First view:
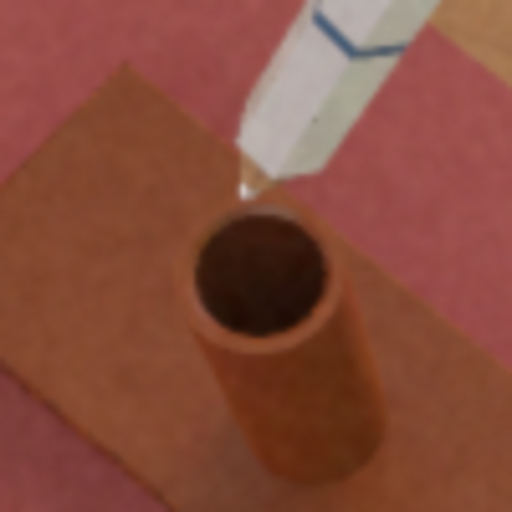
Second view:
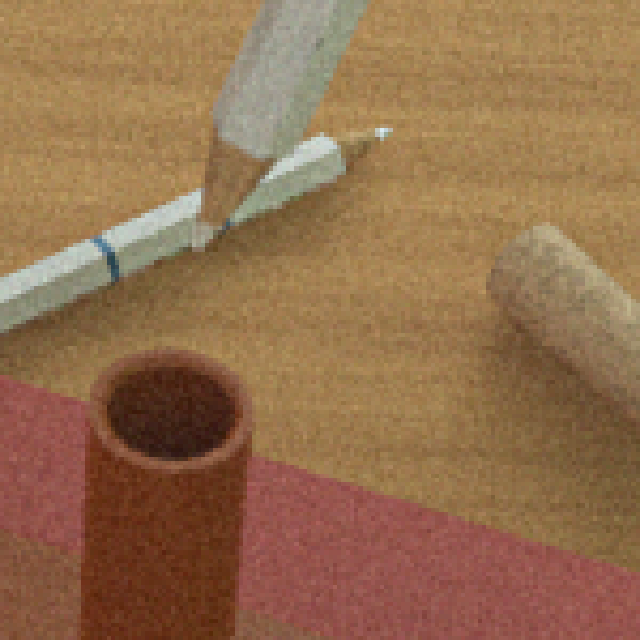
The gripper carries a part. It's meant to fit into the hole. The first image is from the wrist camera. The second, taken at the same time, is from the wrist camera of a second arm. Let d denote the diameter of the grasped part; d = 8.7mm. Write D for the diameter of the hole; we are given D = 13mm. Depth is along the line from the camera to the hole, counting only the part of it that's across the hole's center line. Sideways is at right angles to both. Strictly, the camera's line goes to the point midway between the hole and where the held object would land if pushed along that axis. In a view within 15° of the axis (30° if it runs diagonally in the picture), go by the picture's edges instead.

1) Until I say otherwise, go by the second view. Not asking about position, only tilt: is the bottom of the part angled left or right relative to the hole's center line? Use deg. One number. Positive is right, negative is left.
-19
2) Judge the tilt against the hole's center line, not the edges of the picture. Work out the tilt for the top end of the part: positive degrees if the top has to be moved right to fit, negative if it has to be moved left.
-19°
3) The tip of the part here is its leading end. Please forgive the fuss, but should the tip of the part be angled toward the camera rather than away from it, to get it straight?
No
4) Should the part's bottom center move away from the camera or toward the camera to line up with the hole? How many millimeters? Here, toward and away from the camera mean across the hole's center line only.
1 mm toward
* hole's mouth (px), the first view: (259, 272)
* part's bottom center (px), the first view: (245, 193)
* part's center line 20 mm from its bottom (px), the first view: (304, 104)
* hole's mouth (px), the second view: (171, 407)
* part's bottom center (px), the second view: (196, 247)
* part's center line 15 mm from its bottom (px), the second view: (258, 120)
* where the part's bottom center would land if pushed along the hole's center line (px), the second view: (185, 404)
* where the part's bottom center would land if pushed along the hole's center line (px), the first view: (275, 273)
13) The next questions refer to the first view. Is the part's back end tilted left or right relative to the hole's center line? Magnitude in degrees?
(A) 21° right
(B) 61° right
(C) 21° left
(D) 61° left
A
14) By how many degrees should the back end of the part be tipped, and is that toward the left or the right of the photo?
21°, toward the left.
